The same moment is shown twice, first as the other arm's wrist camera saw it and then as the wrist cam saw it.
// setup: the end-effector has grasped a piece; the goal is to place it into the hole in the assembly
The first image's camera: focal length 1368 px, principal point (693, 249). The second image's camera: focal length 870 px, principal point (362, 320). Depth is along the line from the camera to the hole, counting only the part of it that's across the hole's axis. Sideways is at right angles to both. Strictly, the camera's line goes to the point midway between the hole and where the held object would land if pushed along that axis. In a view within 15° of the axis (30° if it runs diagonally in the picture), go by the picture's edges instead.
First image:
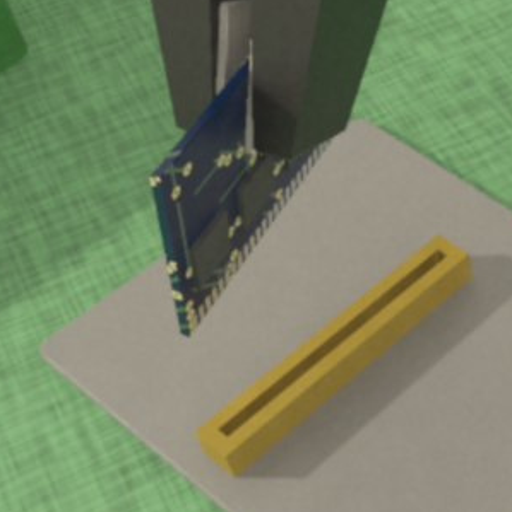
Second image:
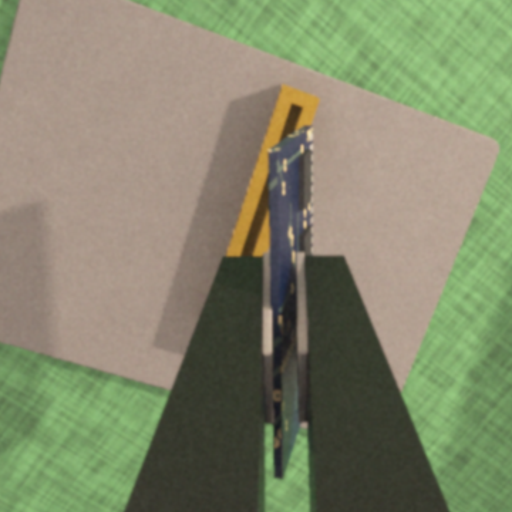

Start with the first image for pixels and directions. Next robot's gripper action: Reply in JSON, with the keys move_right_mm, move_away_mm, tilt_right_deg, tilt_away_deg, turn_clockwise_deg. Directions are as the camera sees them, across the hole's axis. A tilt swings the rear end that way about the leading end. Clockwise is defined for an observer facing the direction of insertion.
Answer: {"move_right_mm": 5.7, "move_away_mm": -8.6, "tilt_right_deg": -7, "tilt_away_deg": 8, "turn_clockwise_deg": 20}
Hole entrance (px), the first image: (339, 337)
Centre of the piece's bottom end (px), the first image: (268, 221)
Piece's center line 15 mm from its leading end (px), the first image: (263, 166)
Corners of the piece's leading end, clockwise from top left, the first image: (336, 121), (344, 124), (191, 335), (183, 331)
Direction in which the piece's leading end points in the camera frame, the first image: [-0.19, 0.59, 0.78]
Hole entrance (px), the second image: (257, 221)
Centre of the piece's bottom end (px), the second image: (309, 261)
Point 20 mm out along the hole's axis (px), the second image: (258, 242)
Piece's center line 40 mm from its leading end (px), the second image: (276, 322)
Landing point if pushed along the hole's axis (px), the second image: (302, 232)
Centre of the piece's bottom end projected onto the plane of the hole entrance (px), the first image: (298, 313)
